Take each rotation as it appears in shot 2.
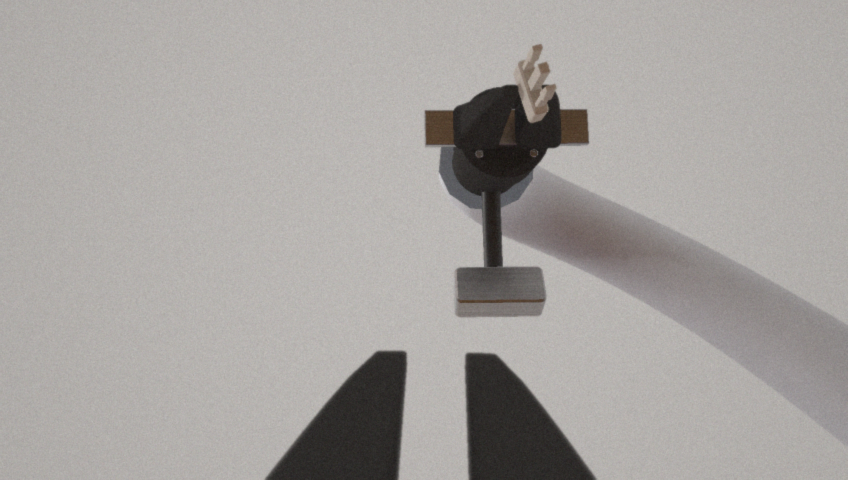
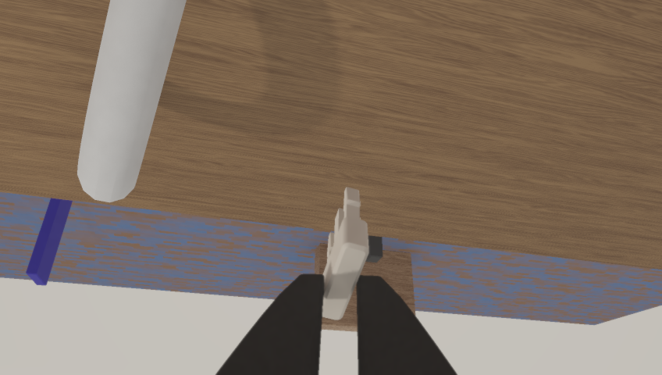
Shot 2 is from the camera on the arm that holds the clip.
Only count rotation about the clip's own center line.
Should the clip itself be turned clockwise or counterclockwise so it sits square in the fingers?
Counterclockwise
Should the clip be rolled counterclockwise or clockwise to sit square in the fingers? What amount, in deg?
Counterclockwise, 16°
